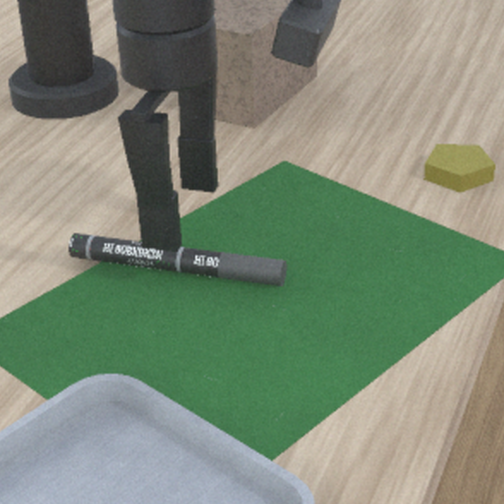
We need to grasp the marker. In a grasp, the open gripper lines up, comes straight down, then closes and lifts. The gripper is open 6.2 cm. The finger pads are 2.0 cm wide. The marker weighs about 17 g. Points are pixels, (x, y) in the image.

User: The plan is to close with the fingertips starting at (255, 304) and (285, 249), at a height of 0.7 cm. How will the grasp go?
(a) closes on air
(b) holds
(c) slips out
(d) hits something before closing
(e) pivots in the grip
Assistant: b
